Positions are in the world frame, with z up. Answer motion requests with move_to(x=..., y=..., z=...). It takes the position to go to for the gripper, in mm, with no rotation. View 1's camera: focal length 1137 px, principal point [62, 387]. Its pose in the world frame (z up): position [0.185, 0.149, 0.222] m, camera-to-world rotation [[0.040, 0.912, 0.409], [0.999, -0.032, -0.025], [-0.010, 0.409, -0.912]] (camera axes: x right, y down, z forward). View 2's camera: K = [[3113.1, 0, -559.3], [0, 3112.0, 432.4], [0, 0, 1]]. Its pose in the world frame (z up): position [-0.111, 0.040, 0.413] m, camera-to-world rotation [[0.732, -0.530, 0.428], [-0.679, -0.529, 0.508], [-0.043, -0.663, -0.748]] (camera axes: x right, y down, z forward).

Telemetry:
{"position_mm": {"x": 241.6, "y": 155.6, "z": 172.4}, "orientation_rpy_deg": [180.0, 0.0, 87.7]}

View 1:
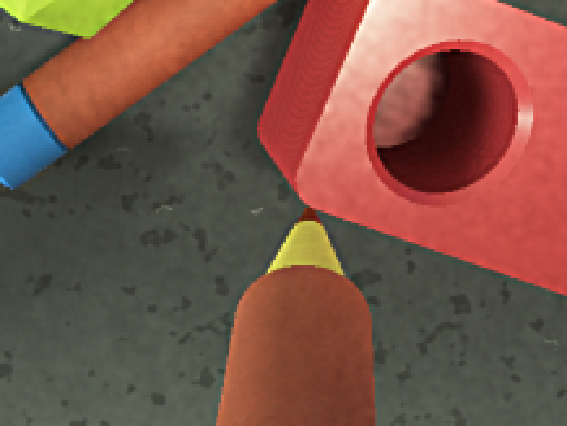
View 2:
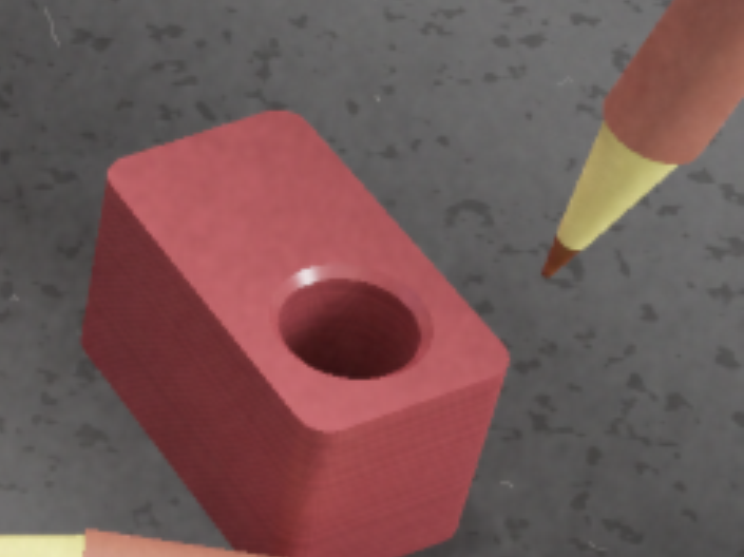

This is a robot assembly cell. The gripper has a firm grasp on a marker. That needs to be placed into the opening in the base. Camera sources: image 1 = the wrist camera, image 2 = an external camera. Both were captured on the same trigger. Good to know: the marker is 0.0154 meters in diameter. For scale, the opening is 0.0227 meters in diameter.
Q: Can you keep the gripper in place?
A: move_to(x=241.6, y=155.6, z=172.4)
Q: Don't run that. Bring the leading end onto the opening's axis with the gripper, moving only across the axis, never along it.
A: move_to(x=235.6, y=181.8, z=172.4)
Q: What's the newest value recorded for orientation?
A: [180.0, 0.0, 87.7]
